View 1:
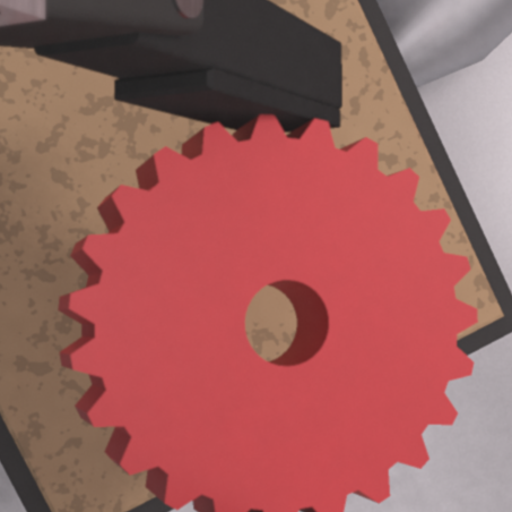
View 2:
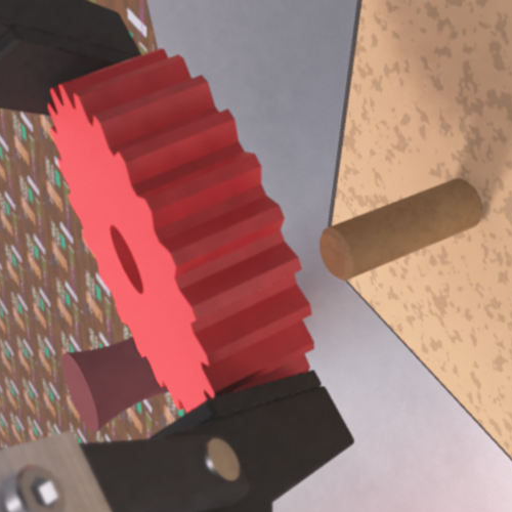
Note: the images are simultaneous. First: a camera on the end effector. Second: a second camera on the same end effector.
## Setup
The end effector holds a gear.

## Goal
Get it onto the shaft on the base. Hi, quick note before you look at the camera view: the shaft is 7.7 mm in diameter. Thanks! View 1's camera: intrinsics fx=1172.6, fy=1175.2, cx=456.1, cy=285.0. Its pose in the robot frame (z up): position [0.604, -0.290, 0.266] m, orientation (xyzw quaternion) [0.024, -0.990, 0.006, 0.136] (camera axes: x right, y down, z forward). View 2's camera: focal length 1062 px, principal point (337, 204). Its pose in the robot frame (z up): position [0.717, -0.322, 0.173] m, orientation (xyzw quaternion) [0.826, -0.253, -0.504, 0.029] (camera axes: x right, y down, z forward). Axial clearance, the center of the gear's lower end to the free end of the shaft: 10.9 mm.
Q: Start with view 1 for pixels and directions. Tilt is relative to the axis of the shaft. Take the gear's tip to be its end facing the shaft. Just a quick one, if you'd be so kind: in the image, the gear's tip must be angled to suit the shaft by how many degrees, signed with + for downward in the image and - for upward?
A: -2°

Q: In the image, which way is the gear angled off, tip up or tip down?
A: Tip down

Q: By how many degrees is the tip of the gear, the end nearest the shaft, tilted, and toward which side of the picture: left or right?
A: 8° to the left

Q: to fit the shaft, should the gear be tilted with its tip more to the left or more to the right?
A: right

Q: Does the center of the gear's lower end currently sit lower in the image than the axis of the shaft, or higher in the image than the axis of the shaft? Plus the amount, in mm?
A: lower, 11.5 mm

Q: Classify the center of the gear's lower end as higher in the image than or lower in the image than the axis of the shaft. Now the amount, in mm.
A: lower, 11.5 mm

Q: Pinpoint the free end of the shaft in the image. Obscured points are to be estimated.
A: (227, 236)

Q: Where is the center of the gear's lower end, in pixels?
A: (258, 323)

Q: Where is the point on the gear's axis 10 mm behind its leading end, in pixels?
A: (278, 323)

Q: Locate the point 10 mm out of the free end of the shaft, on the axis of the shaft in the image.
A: (233, 233)

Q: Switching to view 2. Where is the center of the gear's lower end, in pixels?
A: (220, 218)

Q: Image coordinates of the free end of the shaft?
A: (332, 255)

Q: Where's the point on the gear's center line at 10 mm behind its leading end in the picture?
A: (154, 247)

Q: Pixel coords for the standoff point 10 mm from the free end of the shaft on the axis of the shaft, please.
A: (270, 280)

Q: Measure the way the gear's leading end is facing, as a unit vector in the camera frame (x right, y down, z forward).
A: [0.84, -0.38, 0.38]

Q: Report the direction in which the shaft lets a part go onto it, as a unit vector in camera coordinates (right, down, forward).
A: [0.82, -0.30, 0.49]

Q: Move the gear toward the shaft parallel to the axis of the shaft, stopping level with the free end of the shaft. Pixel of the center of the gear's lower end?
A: (287, 194)

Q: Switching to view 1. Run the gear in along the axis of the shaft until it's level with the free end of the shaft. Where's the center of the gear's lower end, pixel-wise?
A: (249, 321)

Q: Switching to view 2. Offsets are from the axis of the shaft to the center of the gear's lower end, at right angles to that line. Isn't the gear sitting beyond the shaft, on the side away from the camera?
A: Yes

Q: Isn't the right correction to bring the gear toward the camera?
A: Yes
